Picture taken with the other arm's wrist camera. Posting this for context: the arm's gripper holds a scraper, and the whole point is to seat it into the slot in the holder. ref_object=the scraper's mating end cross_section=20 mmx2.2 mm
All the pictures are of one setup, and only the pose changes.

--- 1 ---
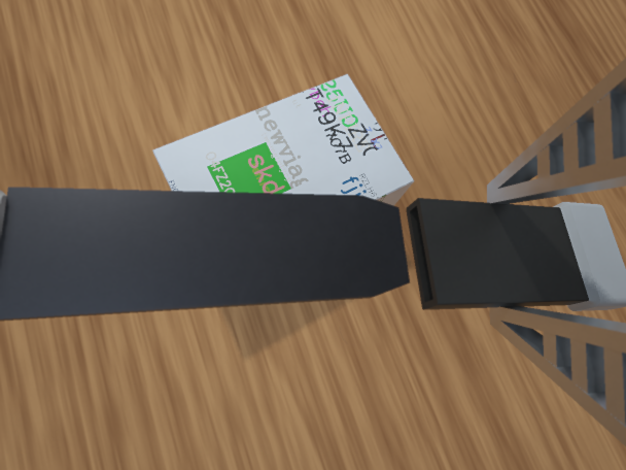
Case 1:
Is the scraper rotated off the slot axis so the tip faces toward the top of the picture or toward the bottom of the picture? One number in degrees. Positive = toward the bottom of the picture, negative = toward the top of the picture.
-2
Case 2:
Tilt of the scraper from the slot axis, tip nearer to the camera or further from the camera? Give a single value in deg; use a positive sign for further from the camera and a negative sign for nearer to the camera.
-1
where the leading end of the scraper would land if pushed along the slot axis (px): (434, 245)
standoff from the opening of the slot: 7.4 mm

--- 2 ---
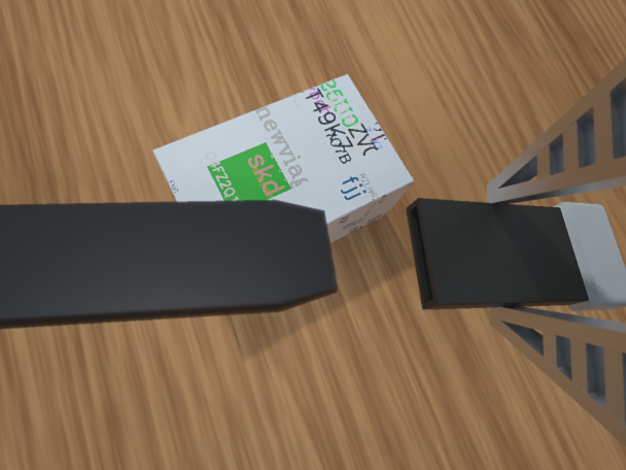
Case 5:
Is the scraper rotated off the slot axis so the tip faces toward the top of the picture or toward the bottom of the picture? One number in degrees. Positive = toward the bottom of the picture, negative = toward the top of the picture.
-3
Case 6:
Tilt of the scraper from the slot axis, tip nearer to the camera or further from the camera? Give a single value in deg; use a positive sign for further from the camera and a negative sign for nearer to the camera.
-10
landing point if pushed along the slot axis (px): (476, 251)
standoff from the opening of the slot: 27.0 mm

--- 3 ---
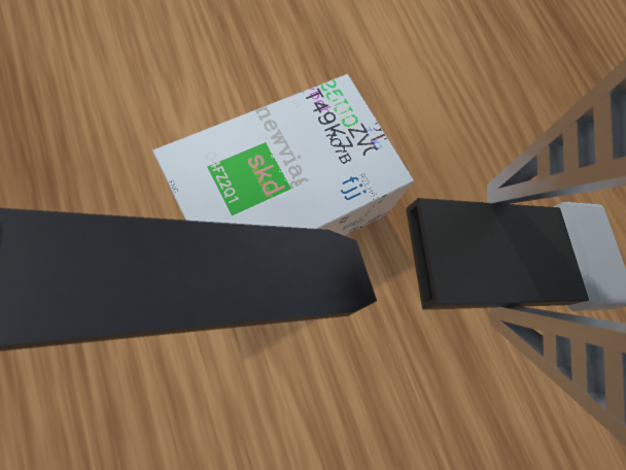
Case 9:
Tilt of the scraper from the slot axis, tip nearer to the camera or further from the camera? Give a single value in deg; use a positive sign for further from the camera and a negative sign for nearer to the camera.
19
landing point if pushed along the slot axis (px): (400, 270)
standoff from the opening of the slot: 9.2 mm
